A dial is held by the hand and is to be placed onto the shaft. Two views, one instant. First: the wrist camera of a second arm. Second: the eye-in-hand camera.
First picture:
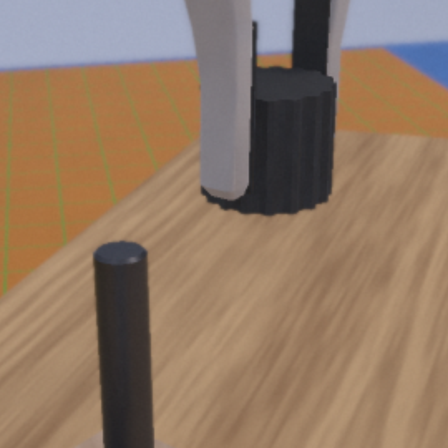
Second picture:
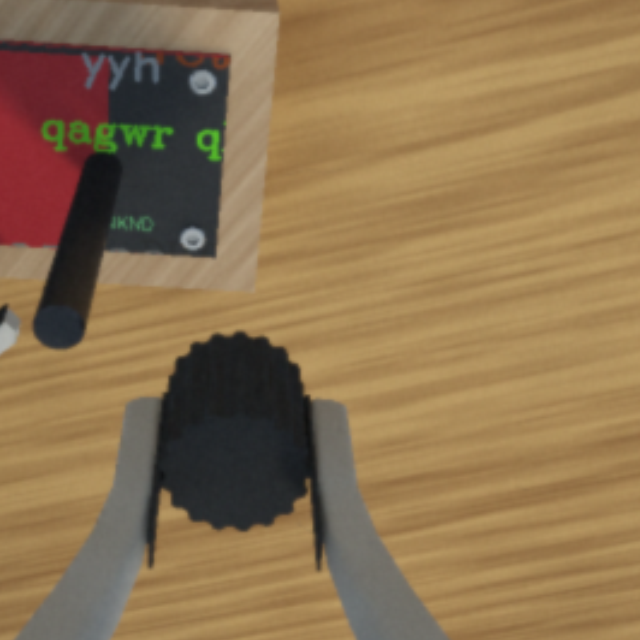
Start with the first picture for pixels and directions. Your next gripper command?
Shift the dial 23 mm left and 18 mm towards the camera. Then slide it straight on.
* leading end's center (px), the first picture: [265, 191]
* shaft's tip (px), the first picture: [119, 249]
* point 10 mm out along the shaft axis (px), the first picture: [117, 188]
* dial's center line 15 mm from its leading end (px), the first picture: [267, 104]
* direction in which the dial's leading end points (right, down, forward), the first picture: [0.04, 0.92, 0.39]
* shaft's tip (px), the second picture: [58, 329]
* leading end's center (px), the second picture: [235, 387]
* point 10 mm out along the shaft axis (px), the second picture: [47, 369]
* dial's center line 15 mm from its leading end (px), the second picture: [235, 455]
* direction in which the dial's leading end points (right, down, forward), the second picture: [0.02, -0.38, 0.92]
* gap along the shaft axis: 3 mm
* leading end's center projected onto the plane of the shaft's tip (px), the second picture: [235, 376]
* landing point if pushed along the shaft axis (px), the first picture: [265, 206]
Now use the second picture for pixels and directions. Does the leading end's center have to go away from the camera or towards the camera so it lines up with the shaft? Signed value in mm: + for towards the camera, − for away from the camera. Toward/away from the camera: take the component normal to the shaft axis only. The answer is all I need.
5
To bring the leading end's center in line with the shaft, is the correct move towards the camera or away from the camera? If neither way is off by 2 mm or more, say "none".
towards
